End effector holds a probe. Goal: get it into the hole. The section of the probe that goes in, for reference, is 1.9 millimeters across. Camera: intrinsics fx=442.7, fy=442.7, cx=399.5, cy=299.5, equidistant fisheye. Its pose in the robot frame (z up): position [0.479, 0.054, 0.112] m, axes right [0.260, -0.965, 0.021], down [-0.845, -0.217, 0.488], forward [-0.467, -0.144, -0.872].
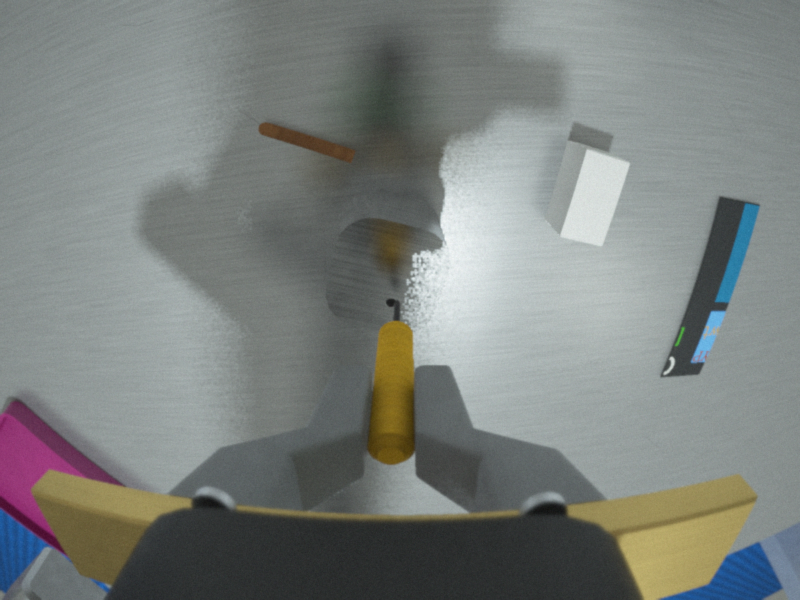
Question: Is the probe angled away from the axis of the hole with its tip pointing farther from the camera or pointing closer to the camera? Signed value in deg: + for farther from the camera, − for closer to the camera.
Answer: 1
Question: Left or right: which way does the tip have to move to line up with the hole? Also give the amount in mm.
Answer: left, 1.9 mm
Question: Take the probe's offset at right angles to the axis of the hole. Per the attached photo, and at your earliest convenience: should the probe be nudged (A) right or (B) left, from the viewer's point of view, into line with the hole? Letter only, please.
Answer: B
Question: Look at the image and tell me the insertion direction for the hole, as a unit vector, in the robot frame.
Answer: [0.00, 0.00, -1.00]
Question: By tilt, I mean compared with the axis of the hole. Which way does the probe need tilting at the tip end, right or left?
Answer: Left
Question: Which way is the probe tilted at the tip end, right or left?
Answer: Right
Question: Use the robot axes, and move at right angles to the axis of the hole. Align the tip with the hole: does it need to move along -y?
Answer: no
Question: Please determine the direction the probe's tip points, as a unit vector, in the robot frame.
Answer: [0.00, -0.04, -1.00]
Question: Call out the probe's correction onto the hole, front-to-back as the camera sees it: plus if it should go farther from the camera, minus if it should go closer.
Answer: +2.8 mm
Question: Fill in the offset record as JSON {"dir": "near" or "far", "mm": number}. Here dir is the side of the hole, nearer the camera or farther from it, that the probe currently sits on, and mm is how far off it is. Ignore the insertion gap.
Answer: {"dir": "near", "mm": 2.8}
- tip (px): (397, 299)
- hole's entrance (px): (391, 303)
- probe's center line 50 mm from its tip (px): (392, 422)
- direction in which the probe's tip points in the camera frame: [0.02, -0.48, 0.88]
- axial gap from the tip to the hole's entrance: 2.9 mm
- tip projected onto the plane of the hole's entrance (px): (397, 294)
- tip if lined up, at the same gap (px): (391, 308)
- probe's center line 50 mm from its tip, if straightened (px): (401, 424)
